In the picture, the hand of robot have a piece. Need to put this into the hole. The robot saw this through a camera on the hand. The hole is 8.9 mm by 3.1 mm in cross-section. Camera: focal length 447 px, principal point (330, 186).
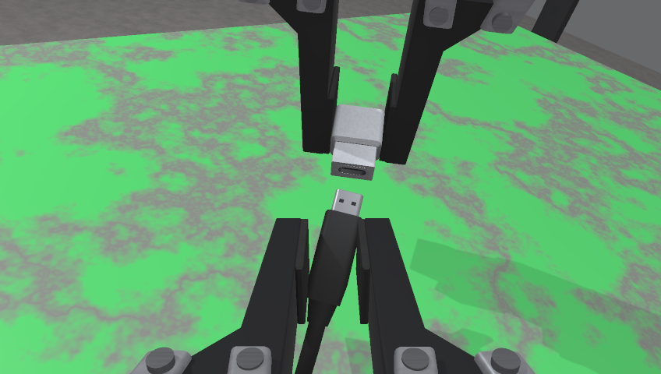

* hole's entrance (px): (352, 171)
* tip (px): (350, 192)
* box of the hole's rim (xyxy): [338, 167, 366, 175]
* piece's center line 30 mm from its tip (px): (324, 294)
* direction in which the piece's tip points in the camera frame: [0.24, -0.94, 0.24]
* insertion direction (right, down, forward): [0.13, -0.83, 0.54]
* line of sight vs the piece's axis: 76°
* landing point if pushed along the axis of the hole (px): (354, 162)
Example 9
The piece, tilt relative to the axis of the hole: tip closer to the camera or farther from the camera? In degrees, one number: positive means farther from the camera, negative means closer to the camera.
-18
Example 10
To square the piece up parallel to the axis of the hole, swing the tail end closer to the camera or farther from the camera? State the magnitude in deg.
closer, 18°
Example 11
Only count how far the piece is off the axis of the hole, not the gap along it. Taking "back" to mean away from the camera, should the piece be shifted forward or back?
back
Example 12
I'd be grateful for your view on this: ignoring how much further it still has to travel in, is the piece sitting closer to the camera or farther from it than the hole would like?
closer
